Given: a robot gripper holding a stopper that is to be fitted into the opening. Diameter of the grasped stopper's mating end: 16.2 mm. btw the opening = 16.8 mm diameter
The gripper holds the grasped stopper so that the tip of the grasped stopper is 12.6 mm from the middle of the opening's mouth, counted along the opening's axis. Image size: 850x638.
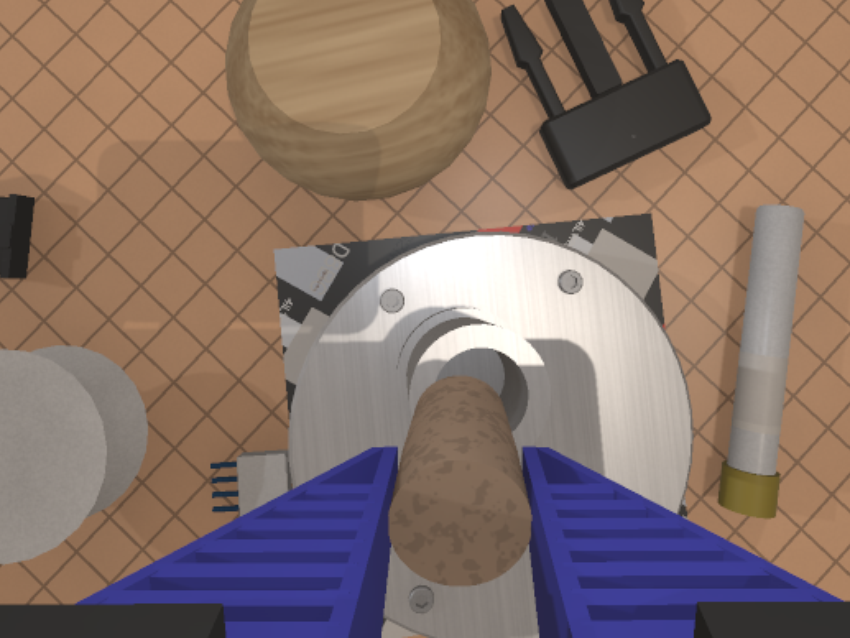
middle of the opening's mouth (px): (481, 396)
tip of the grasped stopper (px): (459, 417)
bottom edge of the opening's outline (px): (481, 444)
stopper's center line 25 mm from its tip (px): (460, 518)
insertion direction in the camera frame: [-0.10, 0.06, 0.99]
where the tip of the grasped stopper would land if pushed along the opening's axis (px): (452, 403)

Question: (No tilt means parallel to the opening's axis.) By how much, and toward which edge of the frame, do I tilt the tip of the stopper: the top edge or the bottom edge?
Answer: 17.6° toward the bottom edge

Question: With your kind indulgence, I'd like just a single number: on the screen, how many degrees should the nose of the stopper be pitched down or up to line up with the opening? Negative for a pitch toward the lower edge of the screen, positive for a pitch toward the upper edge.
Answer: -17.6°

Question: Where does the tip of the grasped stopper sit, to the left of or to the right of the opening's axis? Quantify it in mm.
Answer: left, 5 mm

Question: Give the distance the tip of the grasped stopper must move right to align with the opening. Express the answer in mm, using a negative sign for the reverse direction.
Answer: 5

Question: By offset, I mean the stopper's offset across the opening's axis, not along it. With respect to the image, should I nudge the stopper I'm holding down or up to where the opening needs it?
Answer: up

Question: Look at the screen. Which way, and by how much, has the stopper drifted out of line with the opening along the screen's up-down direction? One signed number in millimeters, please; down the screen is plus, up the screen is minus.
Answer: +1 mm

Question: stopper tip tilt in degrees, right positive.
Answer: 5.2

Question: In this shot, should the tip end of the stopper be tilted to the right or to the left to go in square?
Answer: It should be tilted to the left.
